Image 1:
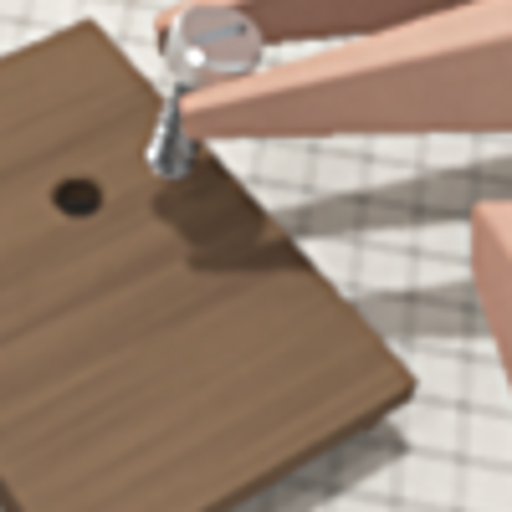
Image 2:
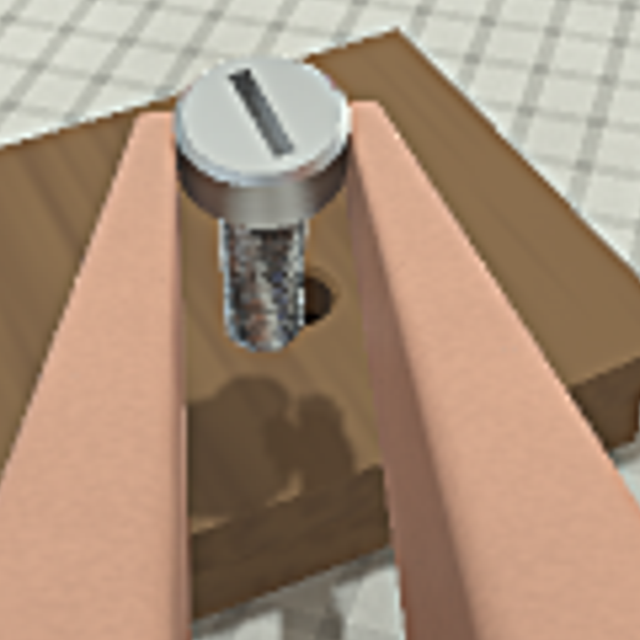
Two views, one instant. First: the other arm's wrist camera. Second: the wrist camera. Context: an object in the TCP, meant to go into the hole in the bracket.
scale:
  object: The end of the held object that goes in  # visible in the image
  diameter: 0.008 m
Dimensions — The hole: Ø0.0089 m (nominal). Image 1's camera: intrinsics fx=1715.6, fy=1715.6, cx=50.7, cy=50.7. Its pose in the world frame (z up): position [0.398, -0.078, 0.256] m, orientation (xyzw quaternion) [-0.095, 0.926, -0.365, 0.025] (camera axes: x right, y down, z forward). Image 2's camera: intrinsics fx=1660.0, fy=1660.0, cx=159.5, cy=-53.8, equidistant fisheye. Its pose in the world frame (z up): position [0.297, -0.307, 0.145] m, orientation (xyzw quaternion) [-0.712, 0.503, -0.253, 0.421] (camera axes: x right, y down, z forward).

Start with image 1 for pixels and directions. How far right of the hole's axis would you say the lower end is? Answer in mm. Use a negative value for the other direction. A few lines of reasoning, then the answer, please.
Lower end at (169, 162), hole at (78, 195)
Gap along the axis ≈ 10.5 mm
Pushed straight in, it lands at (165, 200)
Its miss has a component of 86.5 px right
Scale that way ≈ 5.68 px/mm
Offset = 86.5 / 5.68 = 15.2 mm
Answer: 15.2
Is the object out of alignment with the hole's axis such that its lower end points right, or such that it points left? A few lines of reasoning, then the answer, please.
Lower end at (169, 162)
30 mm back along its center line: (217, 39)
If it were straight, that would be at (183, 42)
The difference has a component of 34.5 px right
At about 6.3 px/mm, that's 34.5 / 6.3 = 5.5 mm
Its top leans asin(5.5 / 30) = 11° that way, so its lower end points left
Answer: Left
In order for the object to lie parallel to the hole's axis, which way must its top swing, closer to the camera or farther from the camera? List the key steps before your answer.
If it were straight, the object would be seen about 40° from end-on
It's seen about 44° from end-on
Its top leans 44 - 40 = 4° farther from the camera, so its lower end points closer to the camera
Answer: Closer
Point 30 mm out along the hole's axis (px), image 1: (85, 81)
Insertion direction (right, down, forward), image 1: [-0.02, 0.68, 0.73]
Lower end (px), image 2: (264, 321)
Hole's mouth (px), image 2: (292, 294)
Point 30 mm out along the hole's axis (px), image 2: (288, 75)
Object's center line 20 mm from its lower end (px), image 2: (262, 196)
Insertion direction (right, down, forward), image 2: [0.06, 0.85, 0.52]
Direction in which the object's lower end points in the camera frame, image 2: [0.05, 0.74, 0.67]
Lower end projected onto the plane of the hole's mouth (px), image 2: (266, 393)
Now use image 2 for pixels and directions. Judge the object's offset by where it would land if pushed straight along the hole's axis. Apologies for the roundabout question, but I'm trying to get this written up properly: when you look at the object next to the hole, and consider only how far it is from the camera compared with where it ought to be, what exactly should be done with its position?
Move it farther from the camera
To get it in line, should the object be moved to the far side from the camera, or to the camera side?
To the far side from the camera, 14.9 mm.
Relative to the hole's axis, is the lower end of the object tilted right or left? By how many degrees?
1° left
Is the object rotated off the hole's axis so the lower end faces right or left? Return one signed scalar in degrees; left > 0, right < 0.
1
